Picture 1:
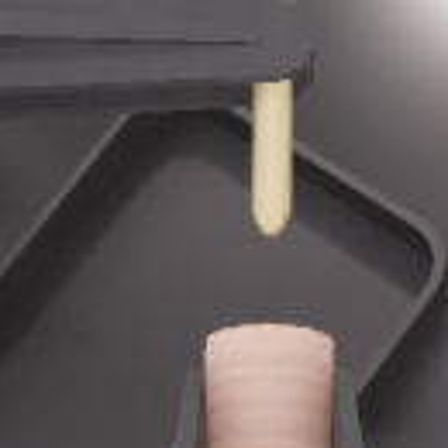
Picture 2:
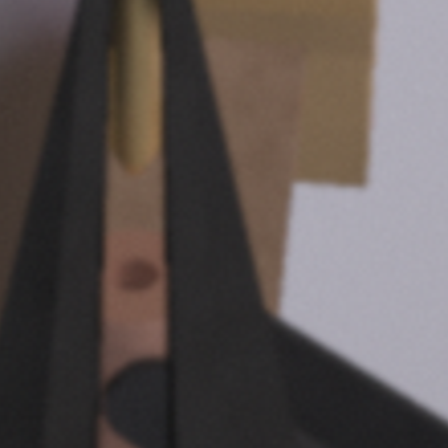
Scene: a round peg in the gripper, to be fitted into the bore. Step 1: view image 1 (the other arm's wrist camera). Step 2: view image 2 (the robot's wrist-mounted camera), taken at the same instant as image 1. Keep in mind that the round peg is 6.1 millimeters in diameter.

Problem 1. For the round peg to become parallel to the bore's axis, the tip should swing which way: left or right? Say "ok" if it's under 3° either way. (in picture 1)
ok
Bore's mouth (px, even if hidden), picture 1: (269, 342)
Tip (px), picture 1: (271, 235)
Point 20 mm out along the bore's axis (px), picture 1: (271, 218)
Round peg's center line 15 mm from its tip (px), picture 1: (272, 145)
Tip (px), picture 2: (134, 170)
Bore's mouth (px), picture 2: (133, 274)
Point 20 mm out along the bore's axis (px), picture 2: (134, 153)
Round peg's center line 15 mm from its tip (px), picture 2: (134, 74)
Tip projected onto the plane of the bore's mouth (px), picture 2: (133, 274)
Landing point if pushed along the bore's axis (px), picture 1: (270, 342)
